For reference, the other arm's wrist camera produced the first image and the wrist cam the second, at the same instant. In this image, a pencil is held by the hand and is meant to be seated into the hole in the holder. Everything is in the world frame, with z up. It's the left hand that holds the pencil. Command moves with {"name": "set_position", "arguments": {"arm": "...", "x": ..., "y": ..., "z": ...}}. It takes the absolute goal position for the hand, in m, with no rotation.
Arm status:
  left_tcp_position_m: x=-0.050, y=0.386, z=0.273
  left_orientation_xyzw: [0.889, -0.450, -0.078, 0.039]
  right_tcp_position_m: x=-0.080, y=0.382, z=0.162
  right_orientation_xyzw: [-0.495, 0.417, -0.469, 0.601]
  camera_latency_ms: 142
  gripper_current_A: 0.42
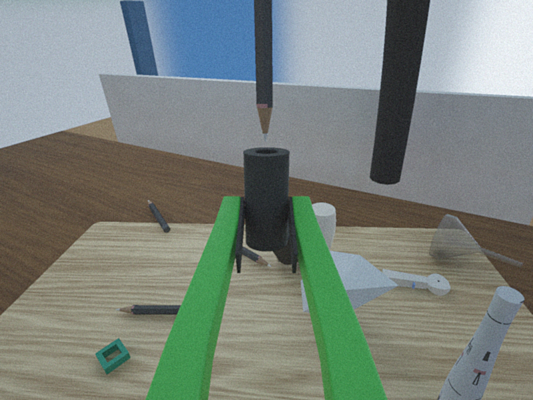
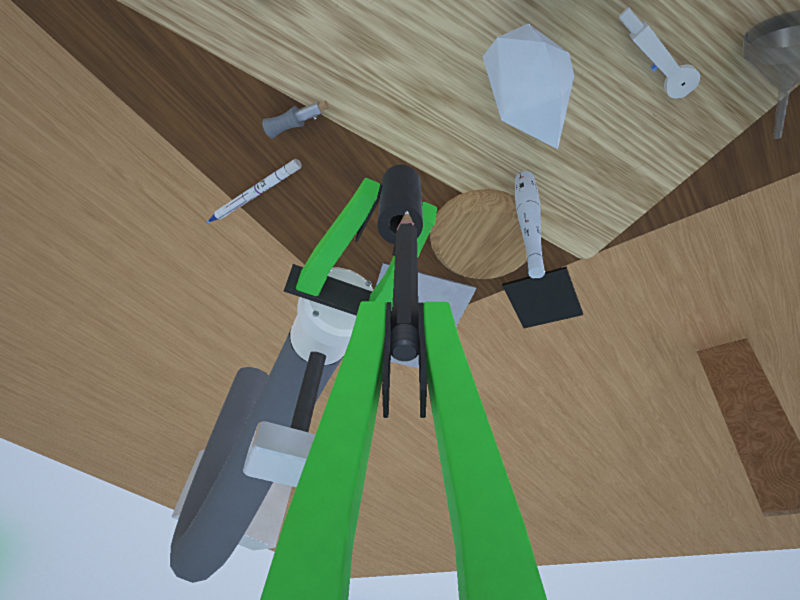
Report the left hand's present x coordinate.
-0.050
